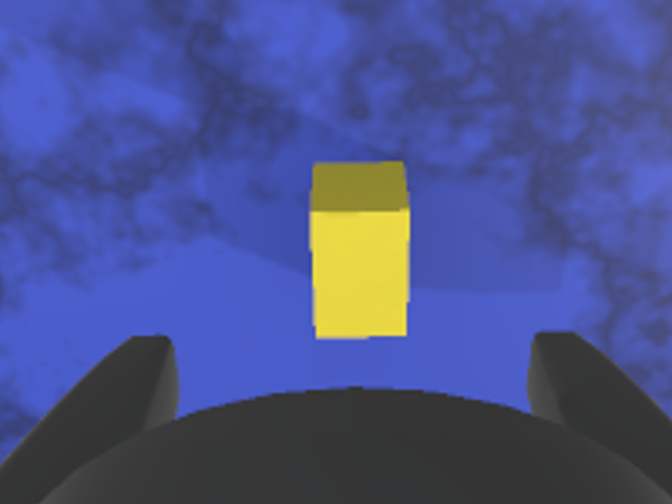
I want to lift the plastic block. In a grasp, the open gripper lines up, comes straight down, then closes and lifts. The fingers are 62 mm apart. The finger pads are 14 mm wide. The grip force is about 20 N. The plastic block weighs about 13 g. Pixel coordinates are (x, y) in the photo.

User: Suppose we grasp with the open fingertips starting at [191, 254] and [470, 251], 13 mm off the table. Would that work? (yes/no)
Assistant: yes
